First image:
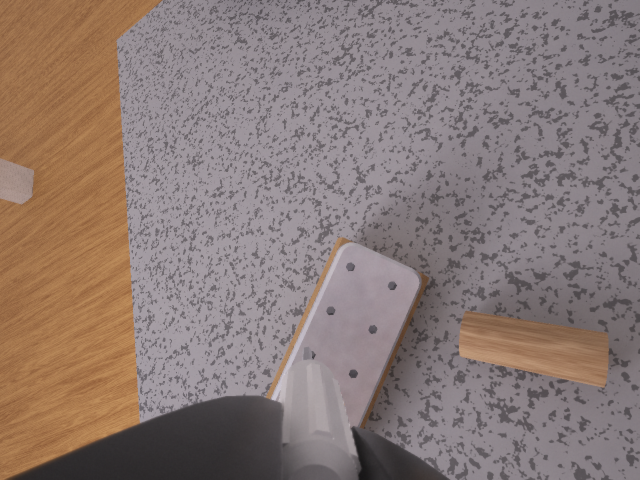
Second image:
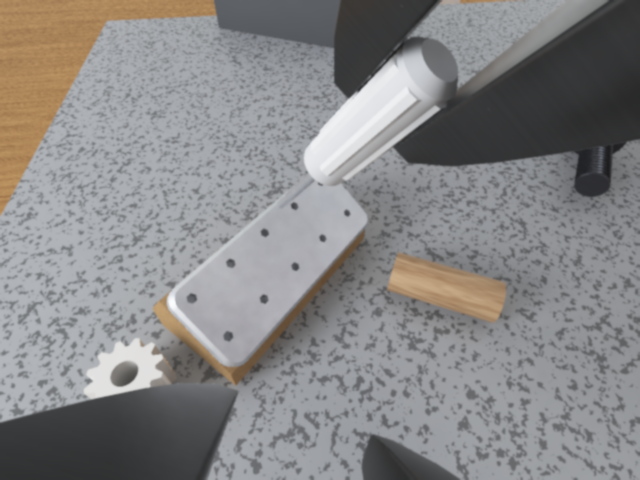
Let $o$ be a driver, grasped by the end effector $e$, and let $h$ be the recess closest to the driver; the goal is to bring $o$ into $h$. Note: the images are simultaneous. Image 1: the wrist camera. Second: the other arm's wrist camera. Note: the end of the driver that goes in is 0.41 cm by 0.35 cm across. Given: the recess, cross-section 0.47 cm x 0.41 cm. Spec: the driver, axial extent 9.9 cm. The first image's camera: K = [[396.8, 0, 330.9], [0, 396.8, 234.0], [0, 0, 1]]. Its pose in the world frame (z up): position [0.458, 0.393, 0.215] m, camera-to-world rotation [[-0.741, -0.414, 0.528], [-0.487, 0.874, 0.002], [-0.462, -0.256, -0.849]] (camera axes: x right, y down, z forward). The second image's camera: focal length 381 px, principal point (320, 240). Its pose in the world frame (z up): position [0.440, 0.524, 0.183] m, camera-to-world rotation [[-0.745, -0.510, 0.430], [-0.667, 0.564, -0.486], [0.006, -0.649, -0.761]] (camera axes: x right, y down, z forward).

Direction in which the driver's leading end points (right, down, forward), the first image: [-0.07, 0.02, 1.00]

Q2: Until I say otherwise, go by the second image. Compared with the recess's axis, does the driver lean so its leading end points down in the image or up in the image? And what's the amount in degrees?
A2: 0°
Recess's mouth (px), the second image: (264, 232)
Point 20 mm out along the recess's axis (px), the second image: (280, 220)
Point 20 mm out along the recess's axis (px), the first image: (311, 368)

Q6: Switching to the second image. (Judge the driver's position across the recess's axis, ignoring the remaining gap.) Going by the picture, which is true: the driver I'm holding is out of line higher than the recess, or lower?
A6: higher

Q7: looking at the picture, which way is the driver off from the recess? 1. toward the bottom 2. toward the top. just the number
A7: 2

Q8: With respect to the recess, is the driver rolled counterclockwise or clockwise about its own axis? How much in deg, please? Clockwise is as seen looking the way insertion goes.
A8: Unclear from this view: somewhere between 7° clockwise and 21° counterclockwise. I'd look again from closer, or from another side.
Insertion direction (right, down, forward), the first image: [-0.07, 0.02, 1.00]
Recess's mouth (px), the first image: (310, 355)
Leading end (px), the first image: (306, 351)
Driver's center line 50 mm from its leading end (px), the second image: (336, 154)
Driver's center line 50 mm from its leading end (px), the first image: (309, 395)
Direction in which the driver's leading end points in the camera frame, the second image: [-0.47, 0.27, 0.84]
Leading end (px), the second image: (280, 204)
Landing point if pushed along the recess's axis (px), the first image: (306, 340)
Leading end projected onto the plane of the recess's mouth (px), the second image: (265, 218)
